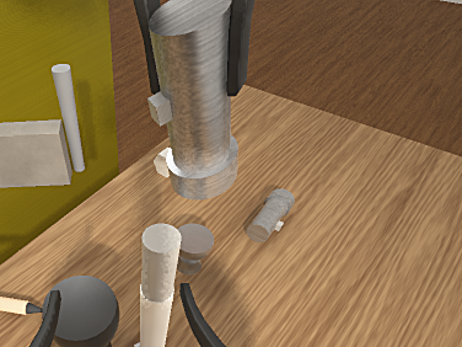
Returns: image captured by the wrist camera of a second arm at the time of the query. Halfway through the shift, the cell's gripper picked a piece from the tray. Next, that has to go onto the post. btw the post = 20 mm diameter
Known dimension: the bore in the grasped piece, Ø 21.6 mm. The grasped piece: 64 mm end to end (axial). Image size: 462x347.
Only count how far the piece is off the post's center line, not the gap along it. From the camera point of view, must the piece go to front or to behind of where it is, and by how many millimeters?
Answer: To front, 18.0 mm
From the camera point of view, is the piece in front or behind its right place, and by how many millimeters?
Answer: Behind, 18.0 mm
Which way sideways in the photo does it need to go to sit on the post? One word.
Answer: left
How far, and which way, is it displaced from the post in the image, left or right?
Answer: 15.5 mm right
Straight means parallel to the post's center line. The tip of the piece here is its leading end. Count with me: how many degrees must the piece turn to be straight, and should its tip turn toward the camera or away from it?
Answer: 6 degrees, toward the camera.
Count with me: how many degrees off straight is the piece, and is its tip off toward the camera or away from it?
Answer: 6 degrees, away from the camera.
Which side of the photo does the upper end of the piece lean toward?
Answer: The left.
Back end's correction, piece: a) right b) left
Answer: a
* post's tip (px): (161, 237)
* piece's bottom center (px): (203, 175)
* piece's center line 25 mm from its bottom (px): (198, 127)
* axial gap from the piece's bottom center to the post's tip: 25.4 mm
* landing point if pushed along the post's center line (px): (195, 215)
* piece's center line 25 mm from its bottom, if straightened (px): (213, 122)
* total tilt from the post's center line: 14°
